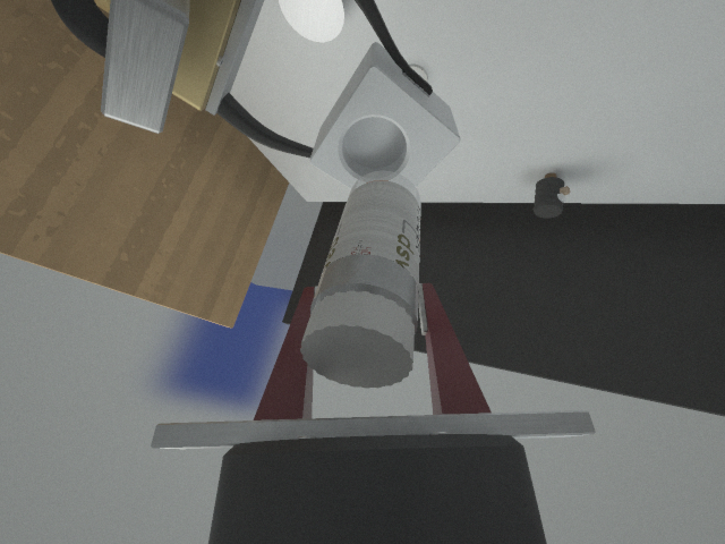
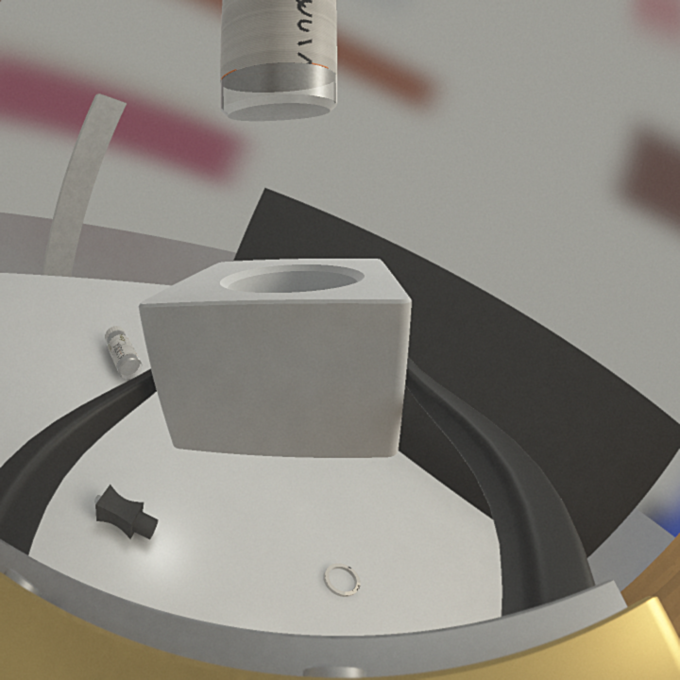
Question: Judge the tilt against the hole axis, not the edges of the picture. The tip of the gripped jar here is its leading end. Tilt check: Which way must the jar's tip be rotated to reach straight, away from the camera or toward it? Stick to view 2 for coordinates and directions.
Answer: The tip must be rotated 7° toward the camera.
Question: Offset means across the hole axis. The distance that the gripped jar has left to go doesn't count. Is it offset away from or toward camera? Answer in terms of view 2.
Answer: Away
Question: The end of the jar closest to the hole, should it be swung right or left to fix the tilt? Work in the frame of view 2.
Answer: It should be swung left.
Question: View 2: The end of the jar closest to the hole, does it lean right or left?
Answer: It leans right.
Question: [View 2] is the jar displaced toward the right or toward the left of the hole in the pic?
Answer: toward the left
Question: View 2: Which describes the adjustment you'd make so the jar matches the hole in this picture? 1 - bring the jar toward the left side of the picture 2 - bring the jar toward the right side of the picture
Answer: 2
